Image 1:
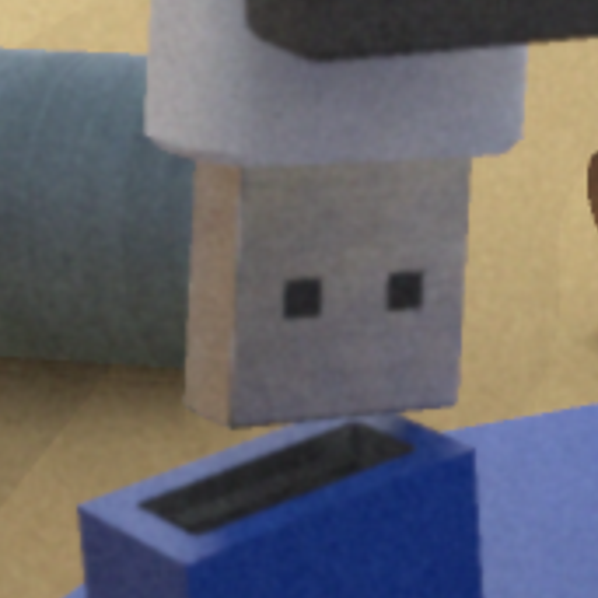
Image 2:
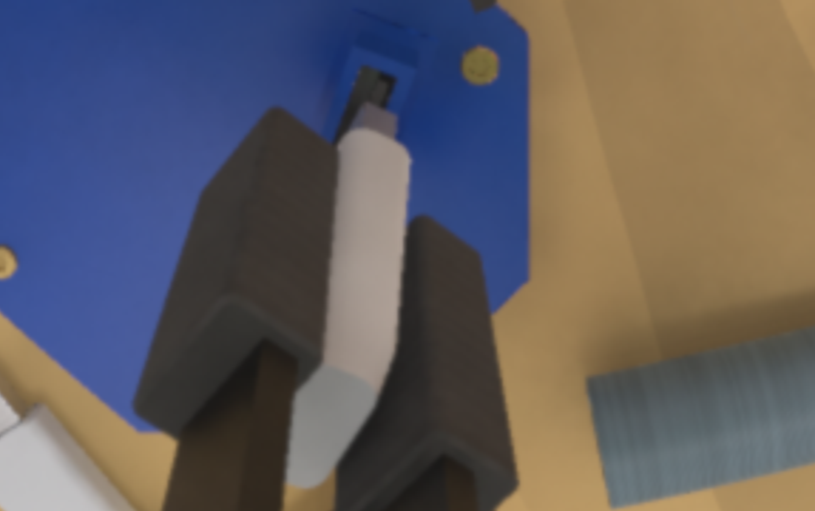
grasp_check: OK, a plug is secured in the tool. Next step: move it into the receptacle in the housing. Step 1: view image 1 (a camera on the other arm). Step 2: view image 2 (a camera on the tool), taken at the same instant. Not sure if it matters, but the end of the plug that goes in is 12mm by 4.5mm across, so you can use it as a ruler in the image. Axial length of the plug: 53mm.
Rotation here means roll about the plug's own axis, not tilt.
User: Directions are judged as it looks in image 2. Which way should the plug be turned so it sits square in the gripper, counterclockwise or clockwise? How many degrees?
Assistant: Clockwise, 12°
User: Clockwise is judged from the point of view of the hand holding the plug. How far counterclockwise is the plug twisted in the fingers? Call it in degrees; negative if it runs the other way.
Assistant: 12
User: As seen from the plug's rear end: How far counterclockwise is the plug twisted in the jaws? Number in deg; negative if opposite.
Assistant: 12
